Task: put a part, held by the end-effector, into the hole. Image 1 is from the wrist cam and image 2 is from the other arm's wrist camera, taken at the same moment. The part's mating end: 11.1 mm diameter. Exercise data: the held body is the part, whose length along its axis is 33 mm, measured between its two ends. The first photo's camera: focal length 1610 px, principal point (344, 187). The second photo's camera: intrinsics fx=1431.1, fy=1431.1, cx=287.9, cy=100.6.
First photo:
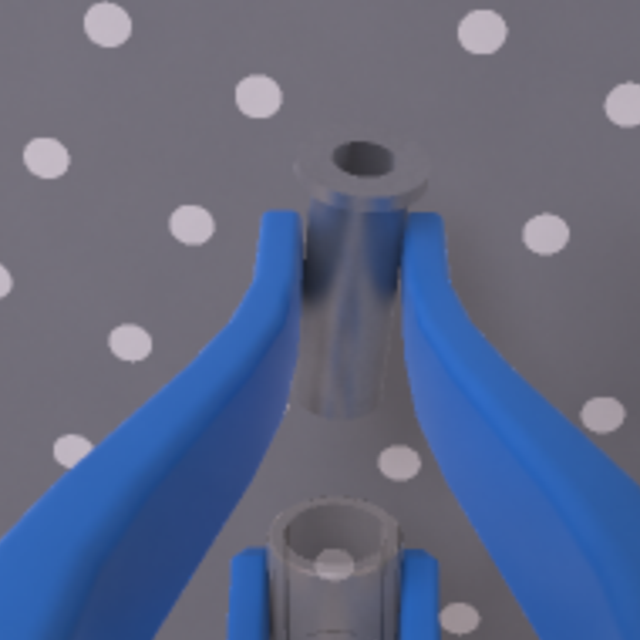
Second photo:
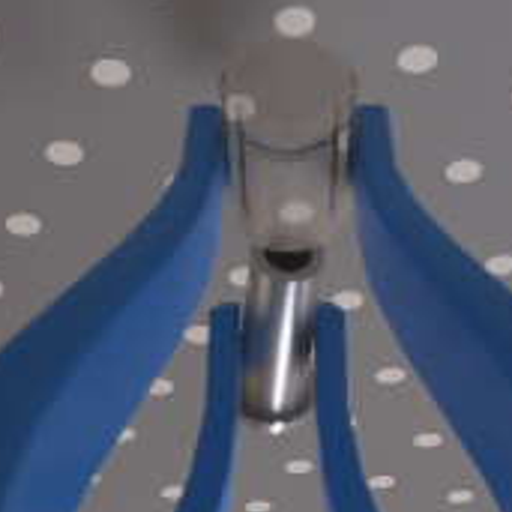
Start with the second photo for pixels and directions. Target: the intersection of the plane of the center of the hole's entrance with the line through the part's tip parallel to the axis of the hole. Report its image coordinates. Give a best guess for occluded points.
(287, 179)

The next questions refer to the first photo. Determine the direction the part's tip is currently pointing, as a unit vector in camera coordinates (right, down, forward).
[-0.09, 0.83, 0.55]

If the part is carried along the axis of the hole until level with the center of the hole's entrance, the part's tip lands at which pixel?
(336, 516)

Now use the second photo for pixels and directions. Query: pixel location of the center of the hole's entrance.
(288, 200)

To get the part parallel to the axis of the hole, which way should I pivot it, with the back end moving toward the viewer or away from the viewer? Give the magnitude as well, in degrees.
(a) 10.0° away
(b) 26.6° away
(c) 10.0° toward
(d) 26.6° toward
a

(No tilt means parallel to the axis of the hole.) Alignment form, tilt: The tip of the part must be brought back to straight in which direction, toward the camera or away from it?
The tip must be brought back 10.0° toward the camera.

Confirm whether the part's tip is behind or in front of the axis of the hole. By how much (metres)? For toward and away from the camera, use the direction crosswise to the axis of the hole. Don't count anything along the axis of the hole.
Behind, 0.003 m

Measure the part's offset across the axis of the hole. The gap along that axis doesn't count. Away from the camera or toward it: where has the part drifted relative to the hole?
Away from it

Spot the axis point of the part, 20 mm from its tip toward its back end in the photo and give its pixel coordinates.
(276, 340)

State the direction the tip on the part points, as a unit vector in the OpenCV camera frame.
[0.09, -0.75, -0.66]

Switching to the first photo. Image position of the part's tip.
(337, 389)

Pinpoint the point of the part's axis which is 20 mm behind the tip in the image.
(352, 256)

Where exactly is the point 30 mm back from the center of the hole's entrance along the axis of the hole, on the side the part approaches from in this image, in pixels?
(336, 319)

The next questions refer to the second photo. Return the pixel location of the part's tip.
(287, 253)

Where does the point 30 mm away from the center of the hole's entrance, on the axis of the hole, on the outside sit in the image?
(288, 314)

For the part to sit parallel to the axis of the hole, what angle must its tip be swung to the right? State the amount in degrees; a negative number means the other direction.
-4.9

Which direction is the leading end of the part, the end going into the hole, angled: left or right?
right

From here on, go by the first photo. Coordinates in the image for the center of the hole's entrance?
(335, 533)

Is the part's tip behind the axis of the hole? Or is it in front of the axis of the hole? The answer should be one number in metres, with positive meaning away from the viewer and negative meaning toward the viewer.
0.003
